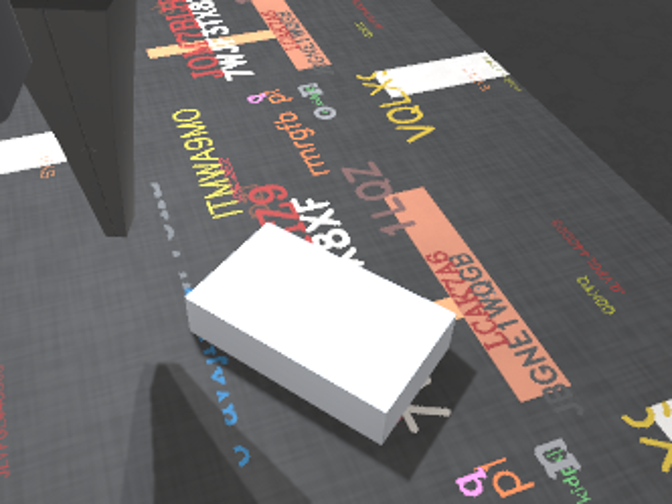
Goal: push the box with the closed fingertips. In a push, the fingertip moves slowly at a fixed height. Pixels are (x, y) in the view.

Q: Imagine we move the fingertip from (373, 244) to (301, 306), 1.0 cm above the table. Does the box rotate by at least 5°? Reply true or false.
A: true
